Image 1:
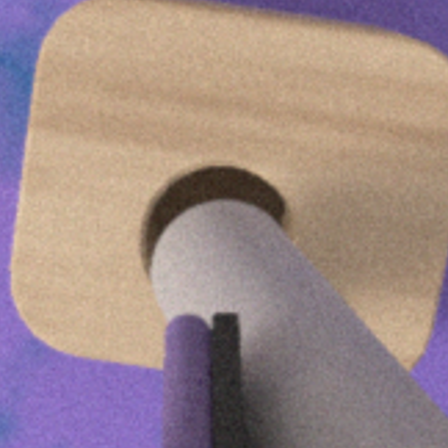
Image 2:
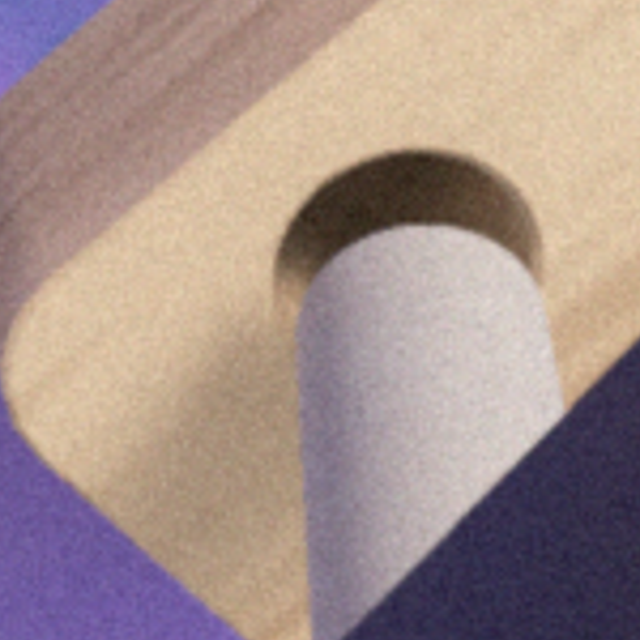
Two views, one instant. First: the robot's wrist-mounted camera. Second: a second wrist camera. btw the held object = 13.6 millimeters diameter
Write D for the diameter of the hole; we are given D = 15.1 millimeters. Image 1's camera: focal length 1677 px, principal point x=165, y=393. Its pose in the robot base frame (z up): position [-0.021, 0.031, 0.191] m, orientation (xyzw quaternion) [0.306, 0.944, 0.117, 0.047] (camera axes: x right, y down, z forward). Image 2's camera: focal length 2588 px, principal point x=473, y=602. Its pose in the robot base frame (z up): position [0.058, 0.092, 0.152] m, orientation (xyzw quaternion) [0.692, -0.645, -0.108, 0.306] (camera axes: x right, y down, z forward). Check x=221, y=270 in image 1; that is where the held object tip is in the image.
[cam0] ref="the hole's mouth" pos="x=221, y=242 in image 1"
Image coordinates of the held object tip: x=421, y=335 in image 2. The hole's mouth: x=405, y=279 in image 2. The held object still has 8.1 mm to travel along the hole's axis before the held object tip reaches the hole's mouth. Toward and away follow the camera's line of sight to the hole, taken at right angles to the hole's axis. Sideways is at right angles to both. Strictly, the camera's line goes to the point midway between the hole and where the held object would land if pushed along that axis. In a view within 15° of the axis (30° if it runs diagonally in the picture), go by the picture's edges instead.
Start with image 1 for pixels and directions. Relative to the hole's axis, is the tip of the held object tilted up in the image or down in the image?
up

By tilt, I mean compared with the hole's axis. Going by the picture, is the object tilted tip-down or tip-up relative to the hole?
tip-up

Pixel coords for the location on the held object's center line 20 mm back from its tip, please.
x=262, y=331

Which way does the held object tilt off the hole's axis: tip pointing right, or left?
left

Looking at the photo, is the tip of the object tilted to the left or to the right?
To the left.

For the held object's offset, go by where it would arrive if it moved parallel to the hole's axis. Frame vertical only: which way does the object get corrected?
Toward the top

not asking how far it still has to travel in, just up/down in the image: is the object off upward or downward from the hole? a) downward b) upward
a

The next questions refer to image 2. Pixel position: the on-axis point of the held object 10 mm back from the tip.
x=434, y=441

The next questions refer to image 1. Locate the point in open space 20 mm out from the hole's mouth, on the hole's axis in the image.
x=224, y=279

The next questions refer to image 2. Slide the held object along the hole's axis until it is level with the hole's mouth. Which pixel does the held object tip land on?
x=388, y=265

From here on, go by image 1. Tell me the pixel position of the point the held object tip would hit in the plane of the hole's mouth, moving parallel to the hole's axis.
x=220, y=256
